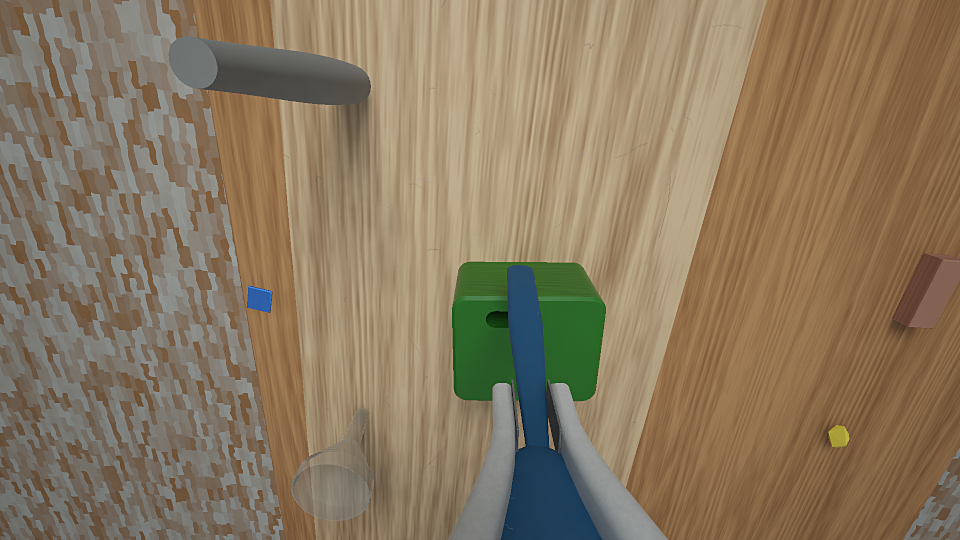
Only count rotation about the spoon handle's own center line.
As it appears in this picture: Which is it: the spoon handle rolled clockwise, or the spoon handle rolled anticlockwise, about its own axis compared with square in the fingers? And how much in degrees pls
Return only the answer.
clockwise, 2.5°
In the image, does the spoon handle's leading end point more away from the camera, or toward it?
away
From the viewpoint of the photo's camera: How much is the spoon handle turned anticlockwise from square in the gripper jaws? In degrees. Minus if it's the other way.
-2.5
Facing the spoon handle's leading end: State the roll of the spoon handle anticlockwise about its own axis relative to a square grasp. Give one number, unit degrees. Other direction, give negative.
2.5
